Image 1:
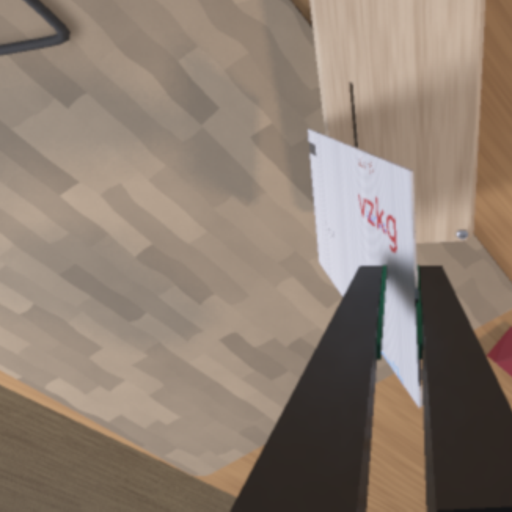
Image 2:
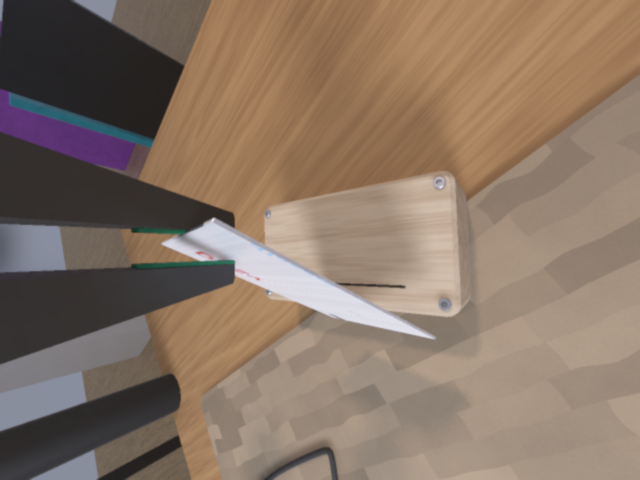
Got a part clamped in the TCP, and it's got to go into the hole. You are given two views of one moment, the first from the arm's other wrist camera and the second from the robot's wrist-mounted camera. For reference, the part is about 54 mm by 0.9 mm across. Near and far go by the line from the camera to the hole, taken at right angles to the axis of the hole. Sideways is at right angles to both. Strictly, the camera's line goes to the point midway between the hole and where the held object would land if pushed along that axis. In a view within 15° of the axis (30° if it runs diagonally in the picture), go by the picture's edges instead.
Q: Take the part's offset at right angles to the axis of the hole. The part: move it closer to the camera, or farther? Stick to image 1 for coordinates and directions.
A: Closer

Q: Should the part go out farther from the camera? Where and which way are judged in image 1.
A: No

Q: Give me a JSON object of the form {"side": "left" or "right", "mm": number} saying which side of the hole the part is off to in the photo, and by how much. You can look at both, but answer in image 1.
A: {"side": "left", "mm": 10}

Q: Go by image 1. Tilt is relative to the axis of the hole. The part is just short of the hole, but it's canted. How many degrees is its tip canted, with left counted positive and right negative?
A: +19°

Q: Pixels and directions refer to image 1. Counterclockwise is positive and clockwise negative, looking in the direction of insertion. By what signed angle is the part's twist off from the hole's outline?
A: -3°

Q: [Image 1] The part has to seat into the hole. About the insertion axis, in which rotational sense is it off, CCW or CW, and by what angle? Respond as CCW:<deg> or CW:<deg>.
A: CW:3

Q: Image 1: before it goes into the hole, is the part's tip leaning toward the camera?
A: no

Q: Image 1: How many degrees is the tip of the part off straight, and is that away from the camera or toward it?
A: 22°, away from the camera

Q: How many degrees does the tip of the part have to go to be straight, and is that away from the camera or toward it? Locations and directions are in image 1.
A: 22°, toward the camera
